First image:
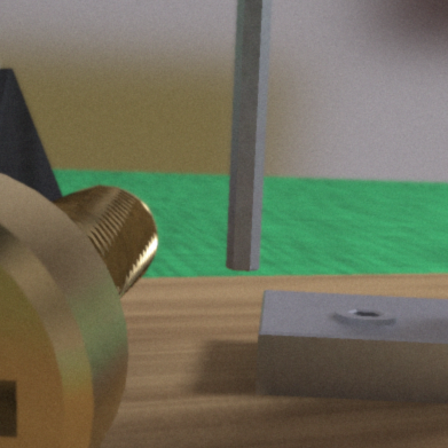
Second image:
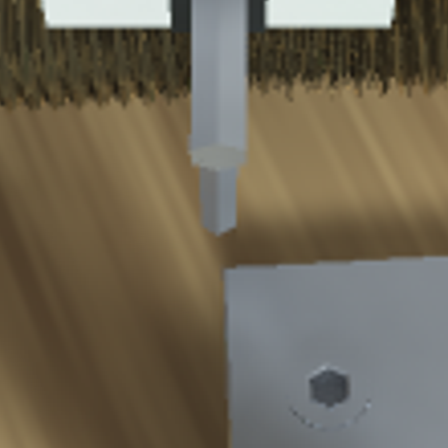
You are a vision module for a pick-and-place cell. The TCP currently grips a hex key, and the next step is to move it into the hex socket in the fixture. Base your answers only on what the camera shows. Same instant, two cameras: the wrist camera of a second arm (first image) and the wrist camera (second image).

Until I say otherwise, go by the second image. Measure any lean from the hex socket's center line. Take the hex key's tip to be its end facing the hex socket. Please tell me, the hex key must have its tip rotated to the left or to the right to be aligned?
To the right.
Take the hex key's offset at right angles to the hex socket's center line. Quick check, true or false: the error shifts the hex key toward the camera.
False
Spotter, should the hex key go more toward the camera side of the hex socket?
Yes
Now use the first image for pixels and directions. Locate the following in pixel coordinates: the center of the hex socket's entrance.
[366, 312]
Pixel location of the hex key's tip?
[242, 269]
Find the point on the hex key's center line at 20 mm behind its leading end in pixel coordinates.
[248, 138]
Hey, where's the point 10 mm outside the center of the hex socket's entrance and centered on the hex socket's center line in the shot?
[370, 255]
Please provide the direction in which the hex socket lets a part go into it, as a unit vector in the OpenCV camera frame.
[-0.06, 0.98, 0.21]
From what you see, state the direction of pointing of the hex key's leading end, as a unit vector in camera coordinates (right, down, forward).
[-0.06, 0.99, 0.16]
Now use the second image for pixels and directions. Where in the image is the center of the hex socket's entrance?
[329, 386]
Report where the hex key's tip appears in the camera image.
[218, 217]
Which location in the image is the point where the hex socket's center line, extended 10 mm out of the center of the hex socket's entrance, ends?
[329, 363]
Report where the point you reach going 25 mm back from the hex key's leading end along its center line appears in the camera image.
[218, 135]
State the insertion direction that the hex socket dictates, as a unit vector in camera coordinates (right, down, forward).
[0.05, 0.48, 0.88]
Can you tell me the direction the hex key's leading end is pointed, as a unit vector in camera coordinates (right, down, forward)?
[0.00, 0.48, 0.88]
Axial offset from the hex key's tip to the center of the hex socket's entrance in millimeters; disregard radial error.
8.6 mm
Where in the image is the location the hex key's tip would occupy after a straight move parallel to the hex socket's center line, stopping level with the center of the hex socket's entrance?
[222, 242]
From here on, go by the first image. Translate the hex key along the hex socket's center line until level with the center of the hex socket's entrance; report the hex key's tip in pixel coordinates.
[240, 323]
